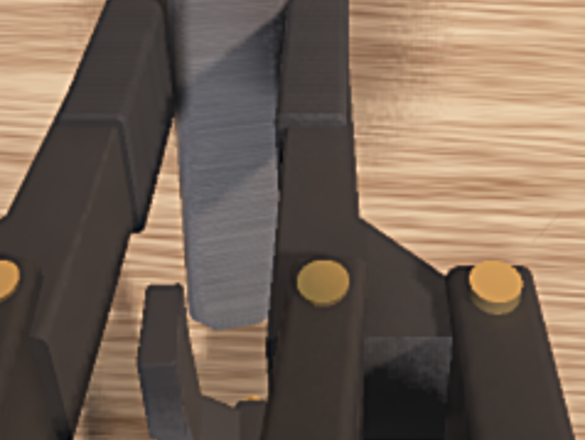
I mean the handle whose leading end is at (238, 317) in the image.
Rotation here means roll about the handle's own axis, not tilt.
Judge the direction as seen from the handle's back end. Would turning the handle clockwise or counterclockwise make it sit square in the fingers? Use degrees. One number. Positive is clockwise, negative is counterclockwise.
+14

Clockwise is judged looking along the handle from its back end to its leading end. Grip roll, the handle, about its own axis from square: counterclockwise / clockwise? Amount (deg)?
Counterclockwise, 14°

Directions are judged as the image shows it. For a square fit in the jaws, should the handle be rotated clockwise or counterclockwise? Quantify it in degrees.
Clockwise, 14°

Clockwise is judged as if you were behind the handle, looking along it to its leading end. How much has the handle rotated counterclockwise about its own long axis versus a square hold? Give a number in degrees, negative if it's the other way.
+14
